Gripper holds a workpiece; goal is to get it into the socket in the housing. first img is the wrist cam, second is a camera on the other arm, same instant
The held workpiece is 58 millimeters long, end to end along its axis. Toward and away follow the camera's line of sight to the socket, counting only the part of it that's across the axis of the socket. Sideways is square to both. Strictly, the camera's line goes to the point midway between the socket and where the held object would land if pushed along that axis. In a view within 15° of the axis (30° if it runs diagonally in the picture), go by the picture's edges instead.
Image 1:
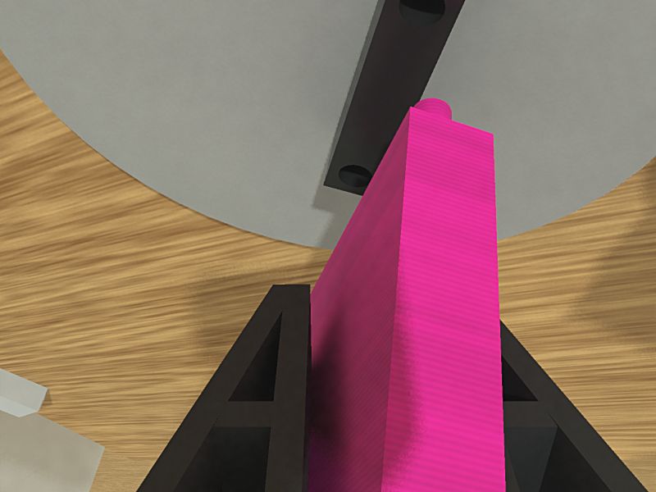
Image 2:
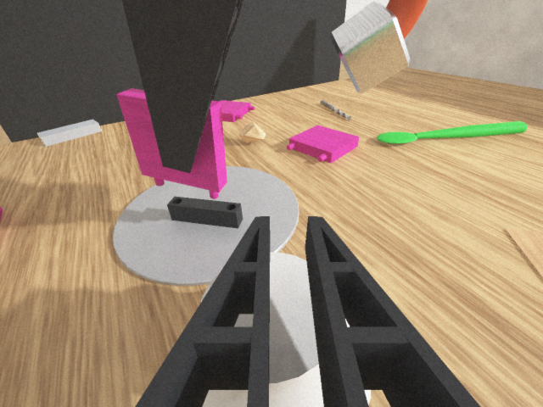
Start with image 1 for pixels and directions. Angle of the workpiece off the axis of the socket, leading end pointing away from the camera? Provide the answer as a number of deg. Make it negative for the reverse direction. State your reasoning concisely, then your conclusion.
Leading end at [382, 197]
30 mm back along its center line: [365, 364]
If it were straight, that would be at [353, 370]
The difference has a component of 7.4 px closer to the camera
At about 3.04 px/mm, that's 7.4 / 3.04 = 2.4 mm
Its back end leans asin(2.4 / 30) = 5° that way, so its leading end points farther from the camera
So: 5
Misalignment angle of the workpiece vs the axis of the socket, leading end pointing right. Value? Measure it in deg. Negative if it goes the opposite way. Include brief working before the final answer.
Leading end at [382, 197]
30 mm back along its center line: [365, 364]
If it were straight, that would be at [353, 370]
The difference has a component of 10.2 px right
At about 7.49 px/mm, that's 10.2 / 7.49 = 1.4 mm
Its back end leans asin(1.4 / 30) = 3° that way, so its leading end points left
So: -3
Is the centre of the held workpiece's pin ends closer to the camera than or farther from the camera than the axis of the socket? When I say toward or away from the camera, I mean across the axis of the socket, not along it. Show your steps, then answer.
Image 1: leading end at [382, 197], socket at [383, 104]
Image 2: leading end at [186, 190], socket at [203, 204]
Let g be the gap along the axis, d the offset away from image 1's camera, and s the offset to the right in image 1
s ≈ 2.3 mm
In image 1 it looks 14.3 mm out along the axis: 0.7 g + 0.71 d - 0.01 s = 14.3
In image 2 it looks -8.2 mm across the axis (right is positive): -0.92 d - 0.39 s = -8.2
Solving: g = 12.4 mm, d = 7.9 mm
So: Farther
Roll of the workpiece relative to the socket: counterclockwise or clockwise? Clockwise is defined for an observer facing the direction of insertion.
Clockwise
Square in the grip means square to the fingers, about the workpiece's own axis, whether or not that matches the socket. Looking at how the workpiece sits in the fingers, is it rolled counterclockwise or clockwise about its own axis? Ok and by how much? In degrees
Clockwise, 17 degrees
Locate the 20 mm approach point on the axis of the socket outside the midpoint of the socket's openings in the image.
[365, 203]
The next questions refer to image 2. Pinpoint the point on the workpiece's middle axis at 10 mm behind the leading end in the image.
[184, 177]
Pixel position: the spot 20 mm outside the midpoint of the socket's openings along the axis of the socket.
[197, 178]
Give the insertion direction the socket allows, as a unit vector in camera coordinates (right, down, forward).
[0.04, 0.81, 0.59]
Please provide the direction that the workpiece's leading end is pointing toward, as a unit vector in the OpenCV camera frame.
[-0.04, 0.78, 0.63]
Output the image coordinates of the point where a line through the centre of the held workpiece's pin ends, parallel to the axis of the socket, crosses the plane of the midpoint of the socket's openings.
[190, 206]
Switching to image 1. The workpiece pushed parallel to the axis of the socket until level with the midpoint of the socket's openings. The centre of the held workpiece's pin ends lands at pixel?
[391, 140]
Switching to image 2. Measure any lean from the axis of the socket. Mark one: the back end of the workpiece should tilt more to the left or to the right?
left
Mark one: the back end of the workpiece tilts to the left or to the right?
right
